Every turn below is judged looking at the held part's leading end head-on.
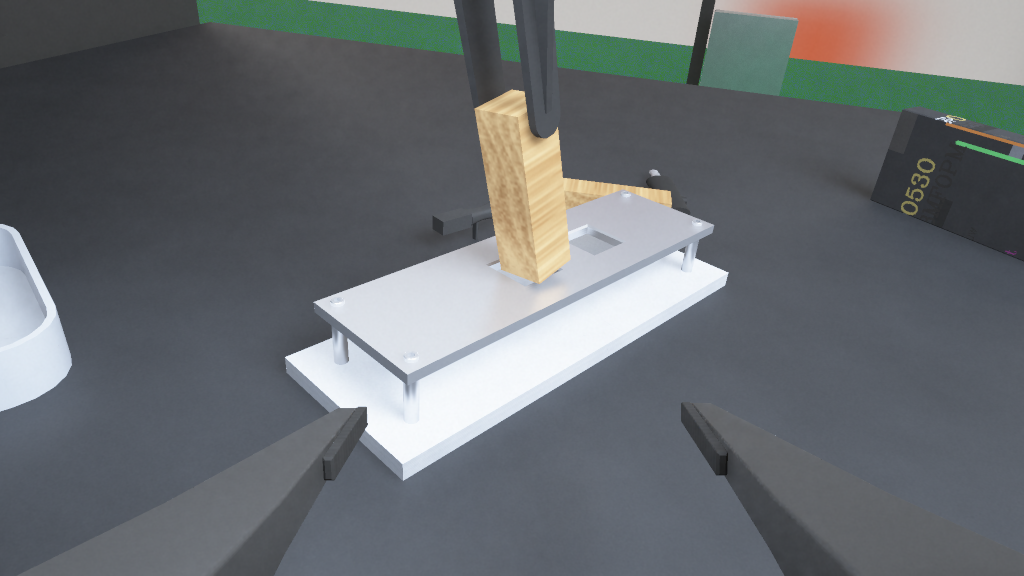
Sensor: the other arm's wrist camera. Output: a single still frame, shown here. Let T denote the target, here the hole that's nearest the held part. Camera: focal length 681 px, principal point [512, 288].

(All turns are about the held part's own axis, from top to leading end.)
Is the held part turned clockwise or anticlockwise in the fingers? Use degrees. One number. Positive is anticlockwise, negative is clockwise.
4
